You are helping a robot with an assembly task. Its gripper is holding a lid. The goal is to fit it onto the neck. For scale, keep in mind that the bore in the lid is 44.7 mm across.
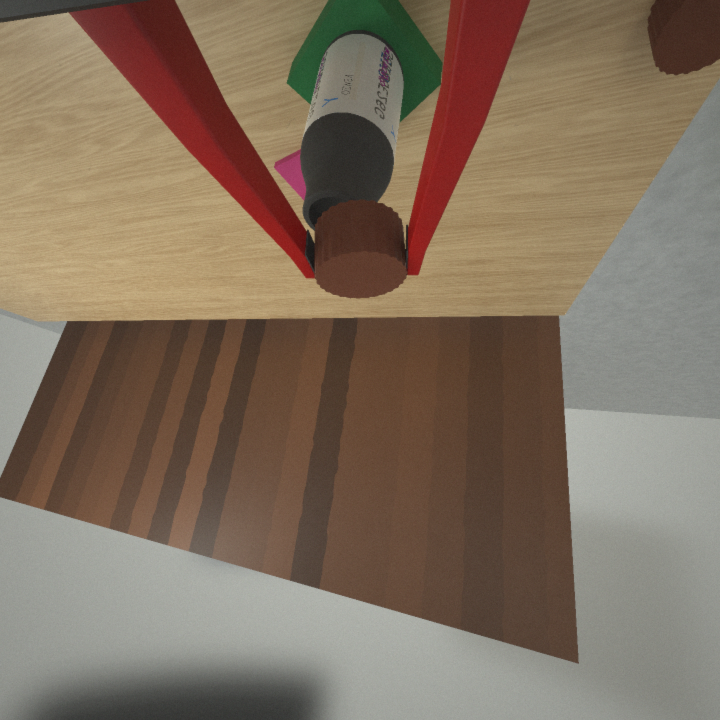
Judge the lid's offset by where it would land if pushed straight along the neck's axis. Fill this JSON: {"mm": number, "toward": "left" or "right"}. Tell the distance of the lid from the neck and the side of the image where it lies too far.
{"mm": 13.6, "toward": "right"}
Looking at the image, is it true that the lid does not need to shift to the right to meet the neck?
Yes
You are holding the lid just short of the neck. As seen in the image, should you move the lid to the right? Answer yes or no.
No
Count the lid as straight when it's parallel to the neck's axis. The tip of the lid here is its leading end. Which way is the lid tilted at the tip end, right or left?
Left
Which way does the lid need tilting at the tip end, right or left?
Right
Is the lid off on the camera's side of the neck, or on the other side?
the camera's side
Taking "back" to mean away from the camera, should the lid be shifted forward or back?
back
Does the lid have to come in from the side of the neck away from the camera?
No
